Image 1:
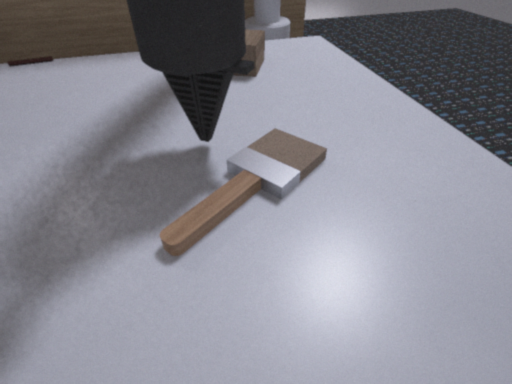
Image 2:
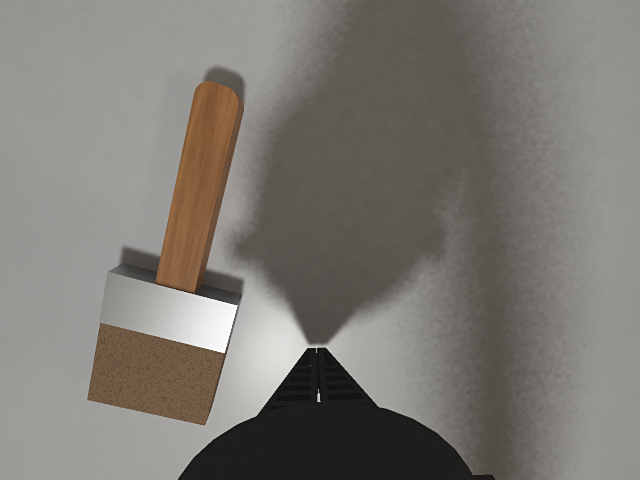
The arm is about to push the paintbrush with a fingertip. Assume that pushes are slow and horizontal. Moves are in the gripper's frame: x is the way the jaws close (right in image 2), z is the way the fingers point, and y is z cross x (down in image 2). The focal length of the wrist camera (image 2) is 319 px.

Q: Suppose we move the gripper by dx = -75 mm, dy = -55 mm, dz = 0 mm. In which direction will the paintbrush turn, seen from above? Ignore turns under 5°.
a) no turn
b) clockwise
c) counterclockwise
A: c

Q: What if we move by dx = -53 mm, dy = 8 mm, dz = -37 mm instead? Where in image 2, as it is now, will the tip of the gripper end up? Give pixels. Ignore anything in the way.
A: (186, 427)

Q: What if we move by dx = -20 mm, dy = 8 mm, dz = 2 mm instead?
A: (277, 366)
